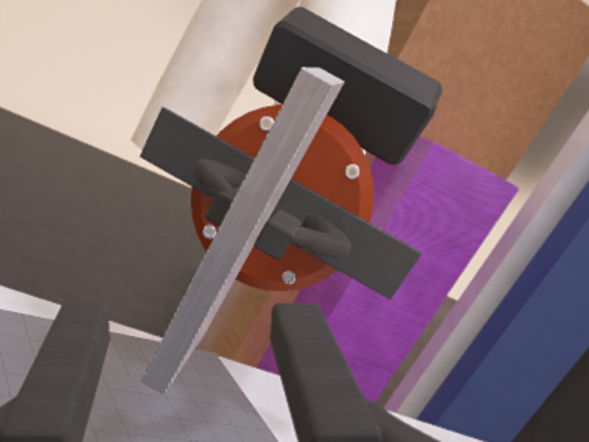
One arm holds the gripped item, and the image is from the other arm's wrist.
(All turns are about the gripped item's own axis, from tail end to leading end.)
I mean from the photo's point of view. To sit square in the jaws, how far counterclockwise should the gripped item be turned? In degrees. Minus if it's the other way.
0
